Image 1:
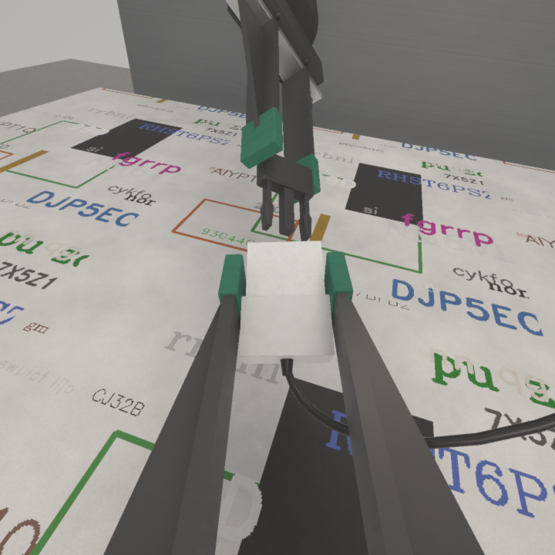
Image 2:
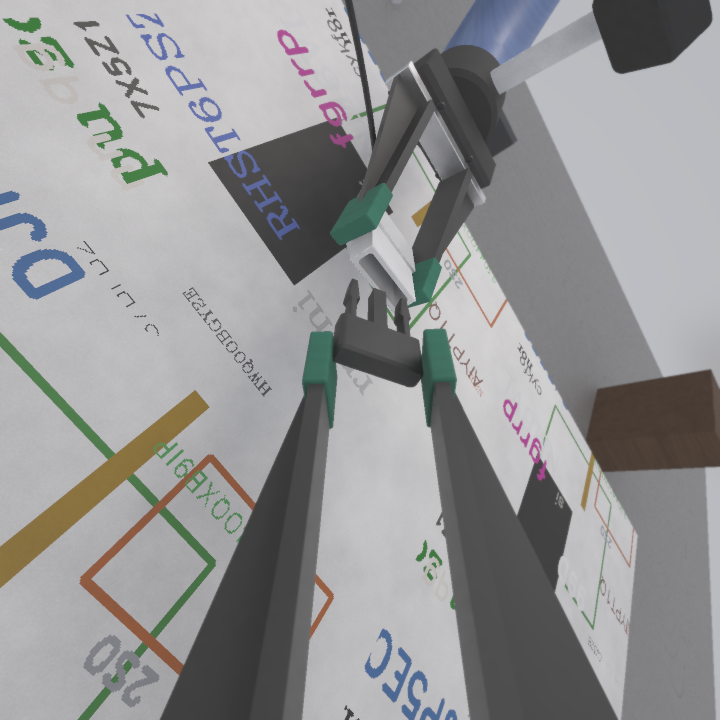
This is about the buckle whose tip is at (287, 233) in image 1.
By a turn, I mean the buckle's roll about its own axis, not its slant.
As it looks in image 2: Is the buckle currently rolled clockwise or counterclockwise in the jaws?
Clockwise
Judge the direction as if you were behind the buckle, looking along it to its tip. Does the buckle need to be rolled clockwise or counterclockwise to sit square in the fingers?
Counterclockwise
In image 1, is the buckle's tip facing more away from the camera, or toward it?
Toward
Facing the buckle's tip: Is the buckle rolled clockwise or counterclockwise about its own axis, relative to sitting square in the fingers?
Counterclockwise
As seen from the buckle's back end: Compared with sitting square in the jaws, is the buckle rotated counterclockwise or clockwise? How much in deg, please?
26° clockwise
